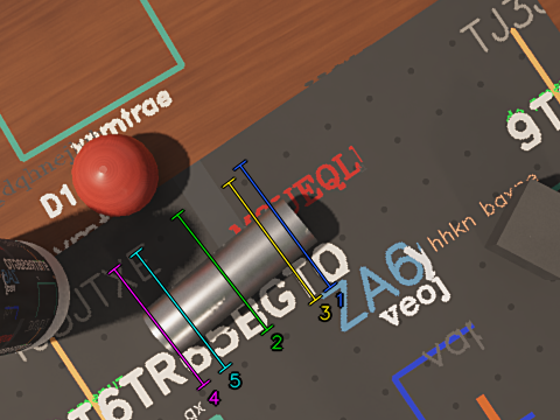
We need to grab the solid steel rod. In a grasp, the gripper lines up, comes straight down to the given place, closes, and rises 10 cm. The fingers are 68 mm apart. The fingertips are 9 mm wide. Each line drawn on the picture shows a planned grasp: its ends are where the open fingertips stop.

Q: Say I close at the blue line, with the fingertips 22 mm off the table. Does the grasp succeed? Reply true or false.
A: false
